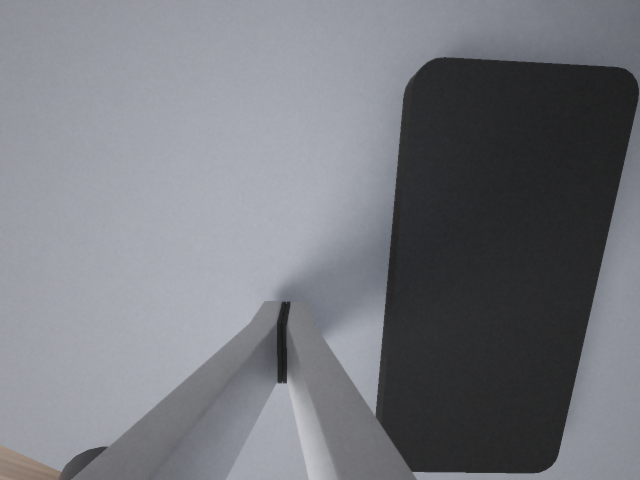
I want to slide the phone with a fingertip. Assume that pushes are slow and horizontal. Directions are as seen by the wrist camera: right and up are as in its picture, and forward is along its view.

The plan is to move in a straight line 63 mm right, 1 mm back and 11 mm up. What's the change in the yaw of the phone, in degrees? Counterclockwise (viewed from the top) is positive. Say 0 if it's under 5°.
0

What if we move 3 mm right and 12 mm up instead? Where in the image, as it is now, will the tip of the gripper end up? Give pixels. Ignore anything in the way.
(294, 298)
